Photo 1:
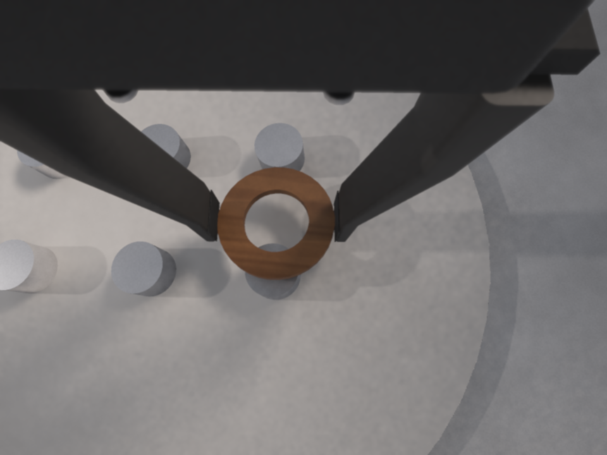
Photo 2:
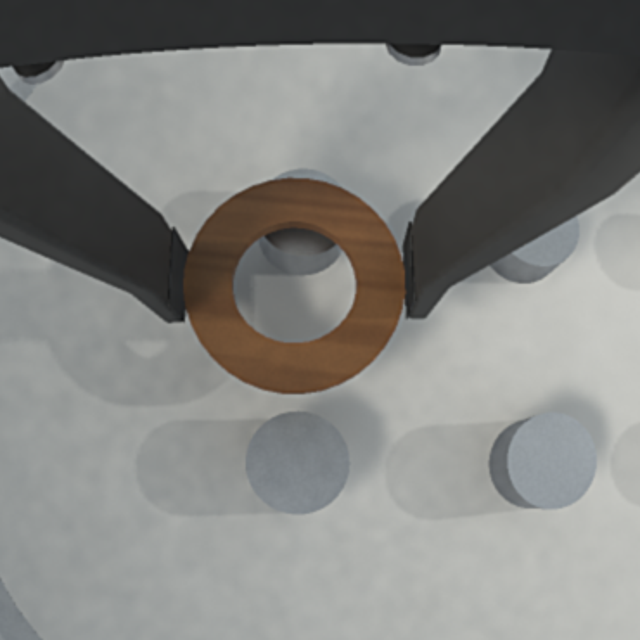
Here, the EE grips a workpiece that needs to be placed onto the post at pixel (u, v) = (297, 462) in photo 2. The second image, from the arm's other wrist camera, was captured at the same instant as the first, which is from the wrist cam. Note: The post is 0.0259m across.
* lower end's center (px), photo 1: (276, 223)
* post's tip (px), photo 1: (278, 144)
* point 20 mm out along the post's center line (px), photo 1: (273, 123)
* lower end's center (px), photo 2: (294, 285)
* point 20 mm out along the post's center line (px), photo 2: (299, 459)
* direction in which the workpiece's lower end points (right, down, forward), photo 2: [-0.06, 0.24, 0.97]
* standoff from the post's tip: 3.5 mm
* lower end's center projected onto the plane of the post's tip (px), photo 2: (294, 289)
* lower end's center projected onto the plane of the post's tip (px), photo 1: (277, 225)
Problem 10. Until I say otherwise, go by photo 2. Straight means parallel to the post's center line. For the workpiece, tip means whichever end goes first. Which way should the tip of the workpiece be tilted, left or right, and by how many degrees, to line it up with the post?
Left, 2 degrees
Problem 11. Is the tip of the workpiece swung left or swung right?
It's swung right.
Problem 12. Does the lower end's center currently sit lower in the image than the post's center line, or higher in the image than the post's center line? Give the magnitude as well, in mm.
44.6 mm higher
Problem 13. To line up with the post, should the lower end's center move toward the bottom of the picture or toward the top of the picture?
down
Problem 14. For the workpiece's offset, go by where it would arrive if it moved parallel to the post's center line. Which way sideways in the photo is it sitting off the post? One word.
left
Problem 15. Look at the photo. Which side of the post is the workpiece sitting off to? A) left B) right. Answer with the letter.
A
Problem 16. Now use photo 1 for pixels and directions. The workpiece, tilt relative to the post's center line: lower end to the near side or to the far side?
near side
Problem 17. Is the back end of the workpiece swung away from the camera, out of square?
Yes
